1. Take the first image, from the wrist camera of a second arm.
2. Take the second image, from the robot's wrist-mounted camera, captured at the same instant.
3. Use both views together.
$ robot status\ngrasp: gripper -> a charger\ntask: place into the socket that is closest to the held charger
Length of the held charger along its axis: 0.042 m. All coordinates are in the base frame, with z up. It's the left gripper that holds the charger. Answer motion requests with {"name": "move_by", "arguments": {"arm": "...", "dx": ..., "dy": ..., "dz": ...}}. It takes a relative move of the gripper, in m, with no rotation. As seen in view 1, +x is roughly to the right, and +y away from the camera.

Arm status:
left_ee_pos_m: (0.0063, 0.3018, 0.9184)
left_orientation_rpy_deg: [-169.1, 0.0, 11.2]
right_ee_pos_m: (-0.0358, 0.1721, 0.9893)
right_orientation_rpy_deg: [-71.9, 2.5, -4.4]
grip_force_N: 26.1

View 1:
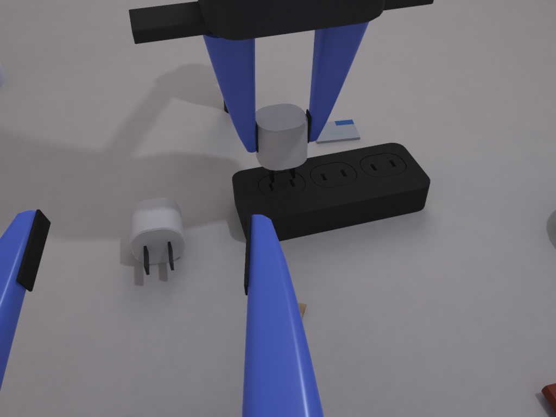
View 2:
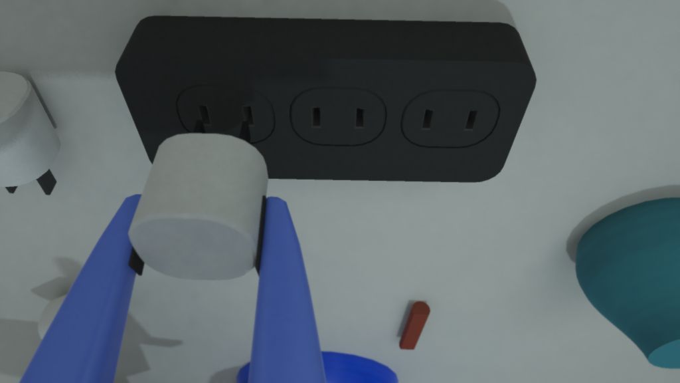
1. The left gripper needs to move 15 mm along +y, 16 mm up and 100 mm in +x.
{"name": "move_by", "arguments": {"arm": "left", "dx": 0.1000, "dy": 0.0150, "dz": 0.0160}}
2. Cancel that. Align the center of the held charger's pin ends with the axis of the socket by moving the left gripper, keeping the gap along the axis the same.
{"name": "move_by", "arguments": {"arm": "left", "dx": -0.0003, "dy": -0.0001, "dz": 0.0000}}
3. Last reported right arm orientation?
[-71.9, 2.5, -4.4]
